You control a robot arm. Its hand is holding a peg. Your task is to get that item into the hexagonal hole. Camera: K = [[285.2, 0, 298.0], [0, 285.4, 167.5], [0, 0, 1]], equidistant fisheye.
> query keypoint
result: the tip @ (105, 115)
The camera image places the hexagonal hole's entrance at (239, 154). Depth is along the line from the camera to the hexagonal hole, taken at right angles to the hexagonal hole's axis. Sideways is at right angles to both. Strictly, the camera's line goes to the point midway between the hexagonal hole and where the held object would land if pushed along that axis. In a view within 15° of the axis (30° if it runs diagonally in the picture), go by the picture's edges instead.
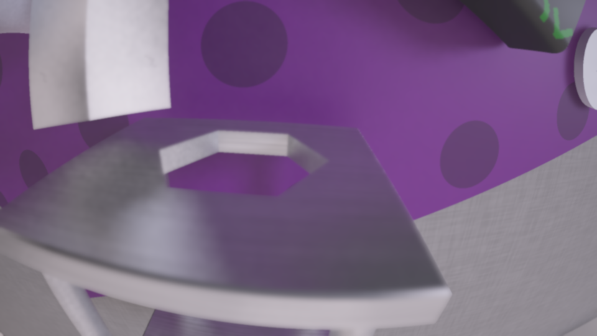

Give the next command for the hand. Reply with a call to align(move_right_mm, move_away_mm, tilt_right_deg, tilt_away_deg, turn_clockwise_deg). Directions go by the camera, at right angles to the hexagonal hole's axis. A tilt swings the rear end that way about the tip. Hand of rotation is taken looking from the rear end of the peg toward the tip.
align(21.3, -10.9, 1, -10, 0)
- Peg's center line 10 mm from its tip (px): (102, 56)
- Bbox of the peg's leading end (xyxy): [37, 106, 169, 128]
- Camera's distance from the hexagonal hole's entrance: 4.4 cm
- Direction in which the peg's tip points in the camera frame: [0.03, 0.96, 0.27]
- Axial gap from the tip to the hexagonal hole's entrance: 5.9 mm
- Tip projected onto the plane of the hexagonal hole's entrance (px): (110, 148)
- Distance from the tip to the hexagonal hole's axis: 23.9 mm
